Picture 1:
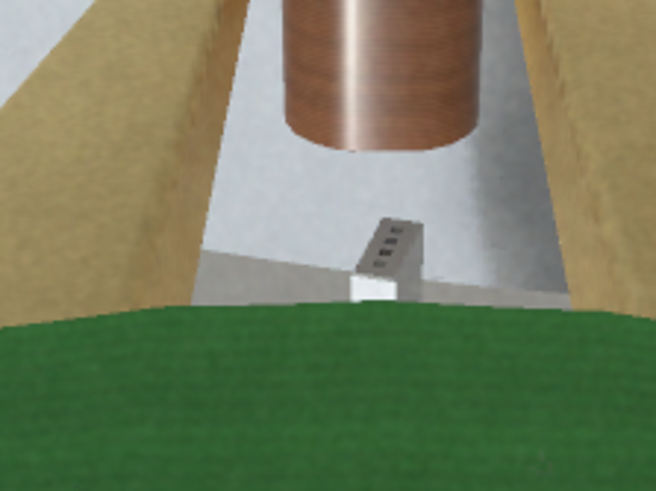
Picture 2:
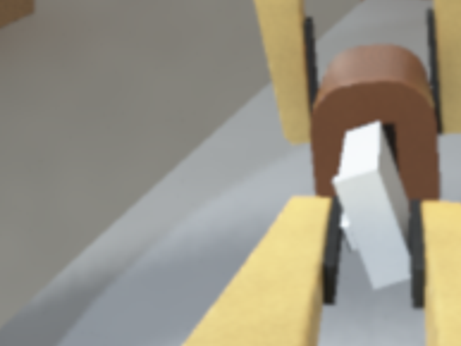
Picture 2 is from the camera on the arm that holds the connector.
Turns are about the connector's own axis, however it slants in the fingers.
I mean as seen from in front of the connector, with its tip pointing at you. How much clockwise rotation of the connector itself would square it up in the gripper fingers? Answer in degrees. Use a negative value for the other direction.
-21

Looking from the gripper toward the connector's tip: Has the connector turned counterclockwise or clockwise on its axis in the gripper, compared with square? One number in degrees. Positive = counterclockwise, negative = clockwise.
21

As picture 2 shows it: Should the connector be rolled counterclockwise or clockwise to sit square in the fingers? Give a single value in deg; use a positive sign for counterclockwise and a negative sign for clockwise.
-21
